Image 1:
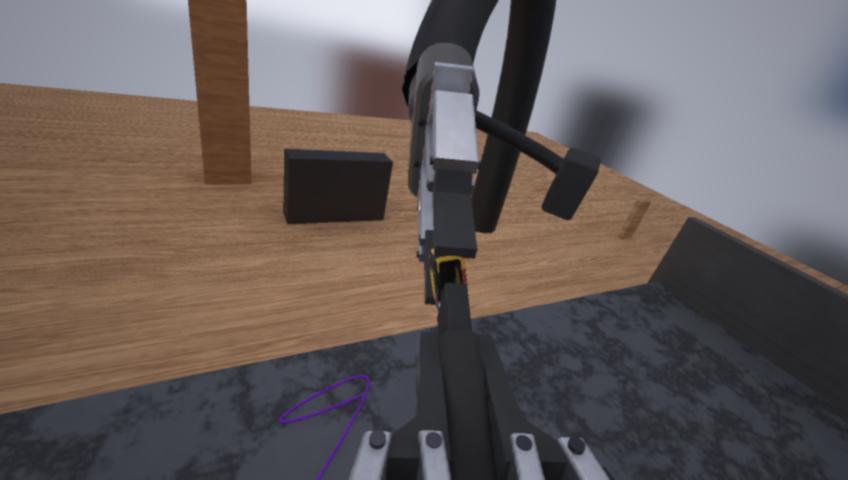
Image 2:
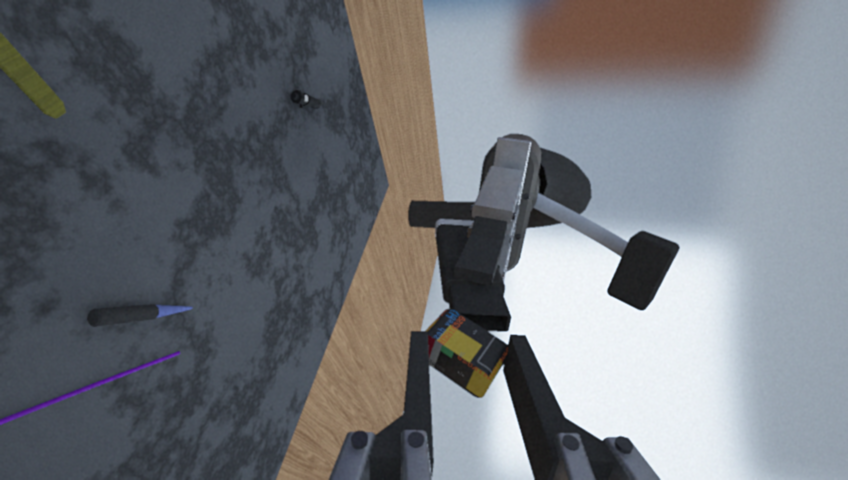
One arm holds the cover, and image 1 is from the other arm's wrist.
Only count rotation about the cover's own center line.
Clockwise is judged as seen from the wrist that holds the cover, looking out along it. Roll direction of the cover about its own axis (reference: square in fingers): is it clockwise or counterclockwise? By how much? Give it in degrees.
9.9° clockwise
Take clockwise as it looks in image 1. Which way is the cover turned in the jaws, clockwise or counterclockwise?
counterclockwise
